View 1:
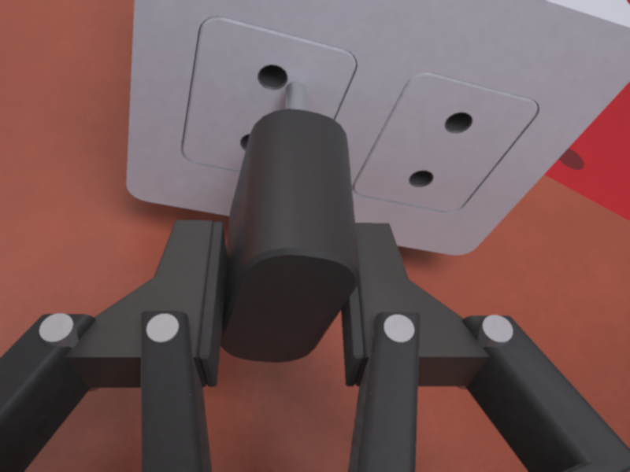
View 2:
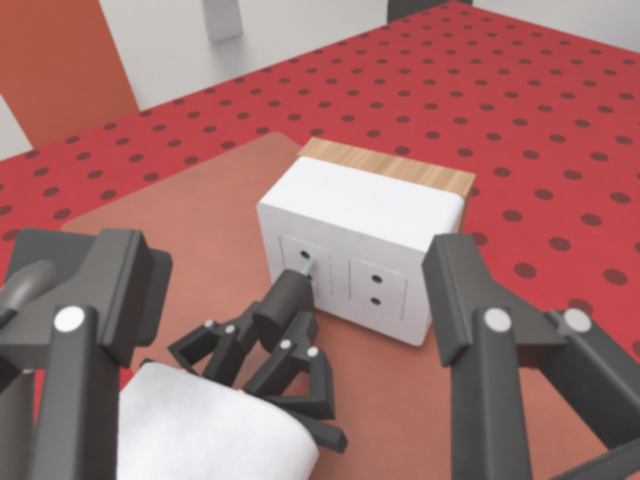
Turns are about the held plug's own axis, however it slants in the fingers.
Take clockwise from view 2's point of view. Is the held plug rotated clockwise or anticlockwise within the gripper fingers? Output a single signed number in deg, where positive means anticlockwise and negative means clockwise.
-13

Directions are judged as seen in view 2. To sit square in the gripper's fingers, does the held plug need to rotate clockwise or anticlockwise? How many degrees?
anticlockwise, 13°

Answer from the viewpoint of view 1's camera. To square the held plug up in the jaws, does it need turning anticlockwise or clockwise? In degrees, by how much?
anticlockwise, 13°

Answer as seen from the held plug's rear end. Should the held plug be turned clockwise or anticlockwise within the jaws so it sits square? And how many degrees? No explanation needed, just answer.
anticlockwise, 13°
